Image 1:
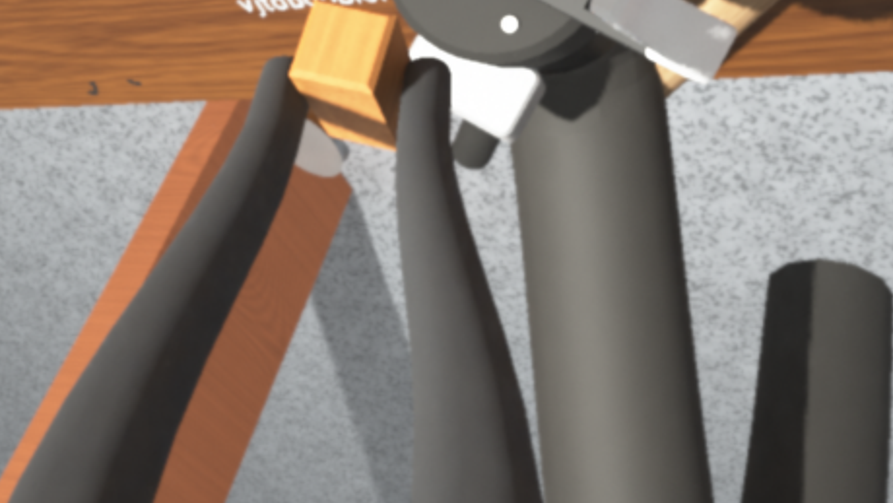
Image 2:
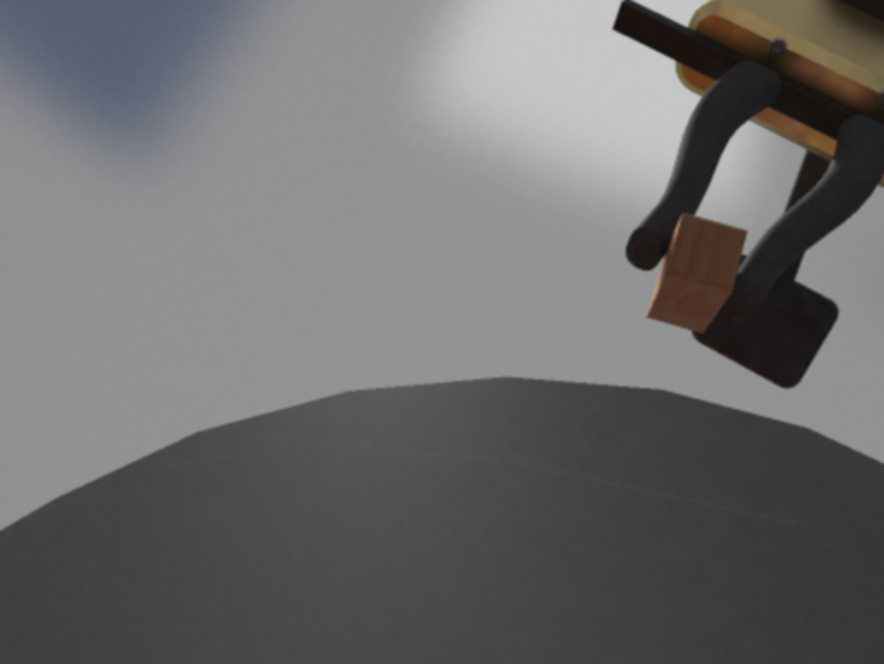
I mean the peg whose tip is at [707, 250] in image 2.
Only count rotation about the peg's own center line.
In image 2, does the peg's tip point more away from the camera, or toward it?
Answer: Toward

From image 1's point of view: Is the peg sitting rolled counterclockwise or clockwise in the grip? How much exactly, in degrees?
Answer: Clockwise, 14°

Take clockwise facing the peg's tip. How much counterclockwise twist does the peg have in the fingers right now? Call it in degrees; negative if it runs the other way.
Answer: +14

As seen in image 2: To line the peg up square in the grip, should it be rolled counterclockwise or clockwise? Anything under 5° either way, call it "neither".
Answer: Clockwise

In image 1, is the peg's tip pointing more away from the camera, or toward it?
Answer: Away
